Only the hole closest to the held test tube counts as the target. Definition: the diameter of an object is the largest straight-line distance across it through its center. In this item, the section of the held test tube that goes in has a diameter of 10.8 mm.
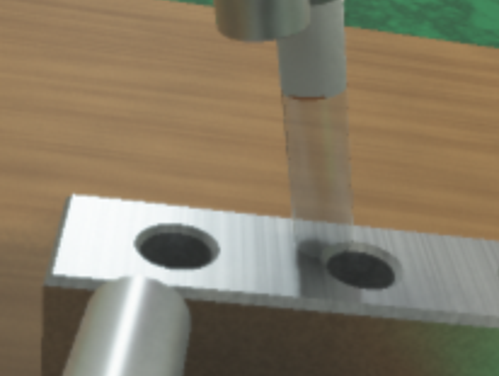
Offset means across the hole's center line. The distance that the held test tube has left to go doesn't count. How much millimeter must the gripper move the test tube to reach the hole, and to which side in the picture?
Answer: 7.4 mm to the right
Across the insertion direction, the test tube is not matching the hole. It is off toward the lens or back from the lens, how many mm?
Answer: Back from the lens, 2.1 mm.
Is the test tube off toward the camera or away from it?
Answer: away
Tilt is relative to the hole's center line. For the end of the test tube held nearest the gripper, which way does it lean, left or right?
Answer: left
